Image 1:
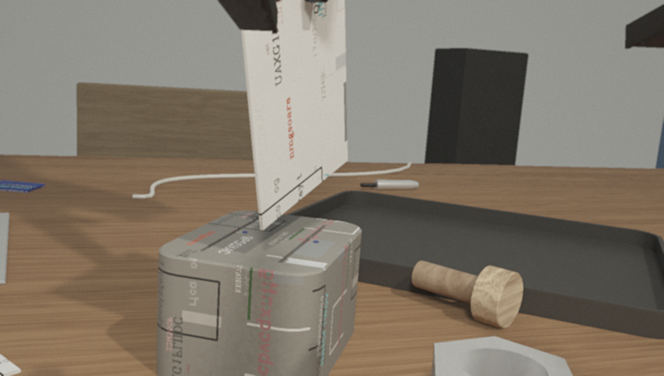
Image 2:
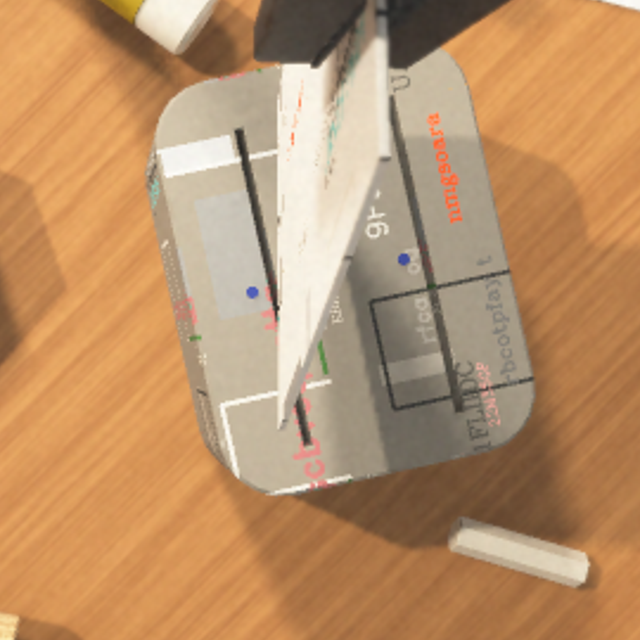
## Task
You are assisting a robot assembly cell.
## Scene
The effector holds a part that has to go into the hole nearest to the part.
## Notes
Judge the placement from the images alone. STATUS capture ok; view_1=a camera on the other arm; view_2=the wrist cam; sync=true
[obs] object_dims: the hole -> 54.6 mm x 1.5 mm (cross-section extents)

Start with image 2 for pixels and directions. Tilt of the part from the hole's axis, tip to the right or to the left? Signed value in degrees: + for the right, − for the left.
3
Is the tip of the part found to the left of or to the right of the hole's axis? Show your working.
Tip at [280, 259], hole at [273, 287]
Gap along the axis ≈ 17.8 mm
Pushed straight in, it lands at [263, 267]
Its miss has a component of 9.8 px to the left
Scale that way ≈ 5.94 px/mm
Offset = 9.8 / 5.94 = 1.6 mm
Answer: Left
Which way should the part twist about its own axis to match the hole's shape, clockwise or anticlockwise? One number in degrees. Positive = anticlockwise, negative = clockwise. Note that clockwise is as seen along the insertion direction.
15
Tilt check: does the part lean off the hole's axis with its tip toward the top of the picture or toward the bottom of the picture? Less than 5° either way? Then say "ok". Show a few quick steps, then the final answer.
Tip at [280, 259]
50 mm back along its center line: [321, 89]
If it were straight, that would be at [351, 225]
The difference has a component of 139.4 px toward the top of the picture
At about 8.92 px/mm, that's 139.4 / 8.92 = 15.6 mm
Its back end leans asin(15.6 / 50) = 18° that way, so its tip points toward the bottom of the picture
Answer: Down
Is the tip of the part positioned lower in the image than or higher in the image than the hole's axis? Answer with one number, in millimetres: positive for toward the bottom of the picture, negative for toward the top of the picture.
-3.4
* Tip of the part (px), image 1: [308, 192]
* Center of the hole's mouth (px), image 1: [305, 240]
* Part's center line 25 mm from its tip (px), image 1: [304, 123]
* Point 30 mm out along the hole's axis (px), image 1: [310, 154]
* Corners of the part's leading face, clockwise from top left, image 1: [262, 228], [343, 161], [345, 162], [265, 228]
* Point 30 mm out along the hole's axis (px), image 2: [305, 276]
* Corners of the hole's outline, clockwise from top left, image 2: [235, 134], [244, 132], [312, 440], [303, 442]
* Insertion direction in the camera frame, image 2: [-0.02, 0.01, 1.00]
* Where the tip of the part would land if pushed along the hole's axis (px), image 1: [304, 243]
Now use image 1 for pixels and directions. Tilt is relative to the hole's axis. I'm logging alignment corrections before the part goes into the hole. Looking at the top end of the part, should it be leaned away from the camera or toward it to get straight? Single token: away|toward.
away
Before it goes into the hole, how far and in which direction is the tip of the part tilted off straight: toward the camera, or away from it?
18° away from the camera
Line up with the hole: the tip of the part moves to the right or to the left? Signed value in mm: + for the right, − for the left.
0.2
